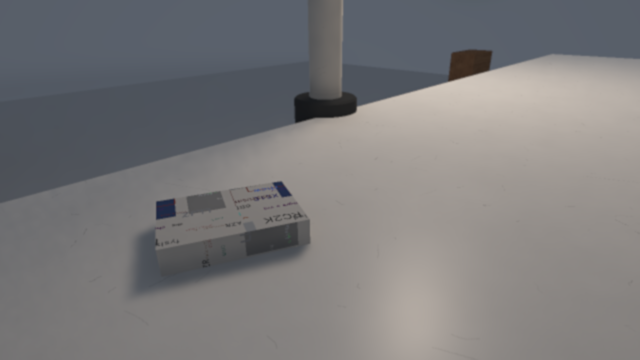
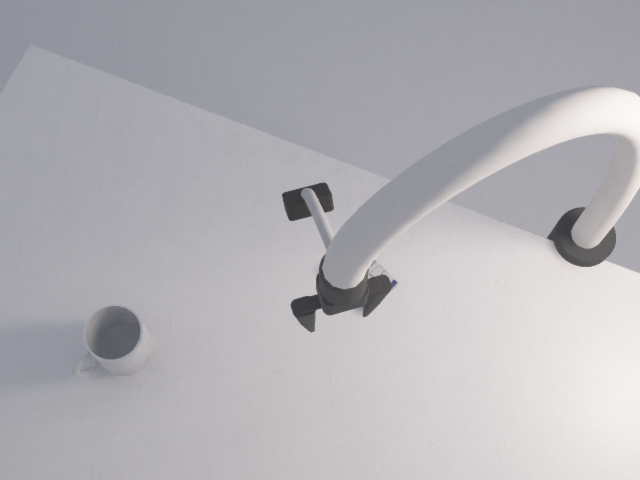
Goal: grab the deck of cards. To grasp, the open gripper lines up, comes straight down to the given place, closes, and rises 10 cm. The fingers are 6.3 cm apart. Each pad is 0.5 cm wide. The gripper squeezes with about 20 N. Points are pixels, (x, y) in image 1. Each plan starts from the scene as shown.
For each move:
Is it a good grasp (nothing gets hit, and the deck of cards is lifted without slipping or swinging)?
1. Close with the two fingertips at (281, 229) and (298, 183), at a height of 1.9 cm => No
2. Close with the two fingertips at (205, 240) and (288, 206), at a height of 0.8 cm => No
